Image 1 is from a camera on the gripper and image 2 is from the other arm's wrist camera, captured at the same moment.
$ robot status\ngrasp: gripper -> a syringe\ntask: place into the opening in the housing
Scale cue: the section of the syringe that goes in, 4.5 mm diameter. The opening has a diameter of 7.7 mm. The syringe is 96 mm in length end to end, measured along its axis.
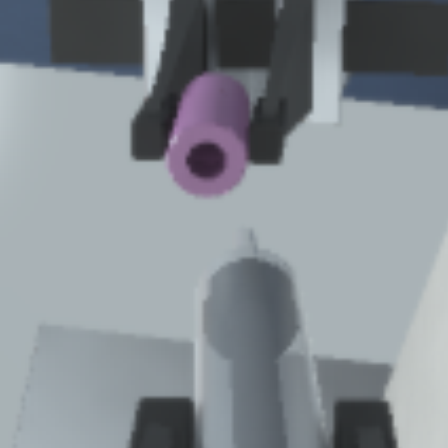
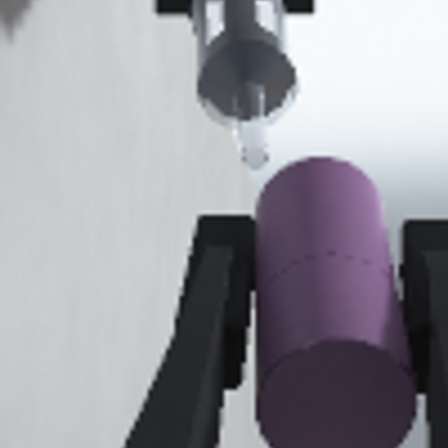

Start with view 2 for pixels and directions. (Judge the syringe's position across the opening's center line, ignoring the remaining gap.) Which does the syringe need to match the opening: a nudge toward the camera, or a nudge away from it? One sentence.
It needs a nudge toward the camera.
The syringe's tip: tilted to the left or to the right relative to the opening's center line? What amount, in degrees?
Right, 3 degrees
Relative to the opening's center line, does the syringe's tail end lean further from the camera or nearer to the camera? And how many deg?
Nearer, 1 degree
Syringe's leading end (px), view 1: (244, 236)
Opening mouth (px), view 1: (207, 160)
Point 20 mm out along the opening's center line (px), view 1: (200, 200)
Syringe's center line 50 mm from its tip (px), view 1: (256, 390)
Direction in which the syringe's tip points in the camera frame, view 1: [-0.06, -0.29, 0.96]
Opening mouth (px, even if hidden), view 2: (318, 211)
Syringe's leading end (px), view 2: (255, 158)
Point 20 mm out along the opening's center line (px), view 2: (311, 132)
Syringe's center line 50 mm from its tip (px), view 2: (240, 17)
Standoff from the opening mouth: 22.7 mm
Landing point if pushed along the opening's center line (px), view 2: (255, 251)
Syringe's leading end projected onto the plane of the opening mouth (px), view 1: (247, 187)
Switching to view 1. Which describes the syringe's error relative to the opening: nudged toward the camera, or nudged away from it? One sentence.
It's nudged away from the camera.
